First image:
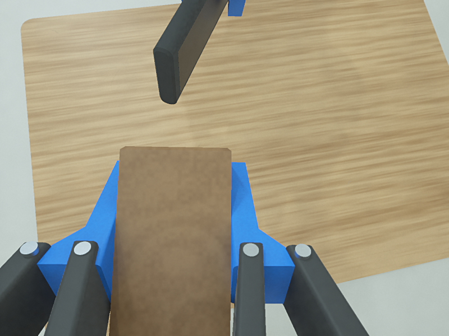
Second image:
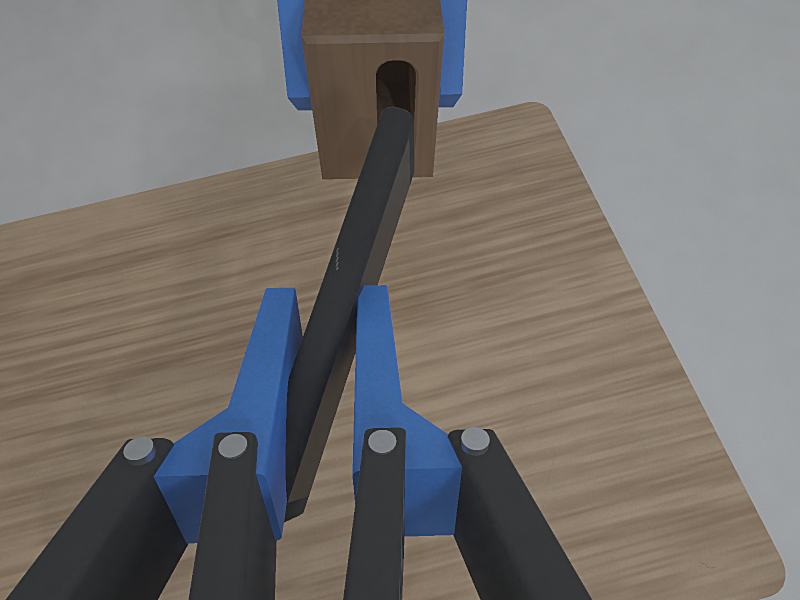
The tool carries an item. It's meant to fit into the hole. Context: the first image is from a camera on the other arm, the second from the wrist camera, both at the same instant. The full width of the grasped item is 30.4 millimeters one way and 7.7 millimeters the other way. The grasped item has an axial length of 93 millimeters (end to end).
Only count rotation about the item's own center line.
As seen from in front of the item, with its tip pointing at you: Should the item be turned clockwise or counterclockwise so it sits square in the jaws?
counterclockwise

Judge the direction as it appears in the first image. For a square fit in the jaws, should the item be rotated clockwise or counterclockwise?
counterclockwise

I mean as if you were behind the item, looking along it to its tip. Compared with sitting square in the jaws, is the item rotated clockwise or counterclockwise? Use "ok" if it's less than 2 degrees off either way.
counterclockwise

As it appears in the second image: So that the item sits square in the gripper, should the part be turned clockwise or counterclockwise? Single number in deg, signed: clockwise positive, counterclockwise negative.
3

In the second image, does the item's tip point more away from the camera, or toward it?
away
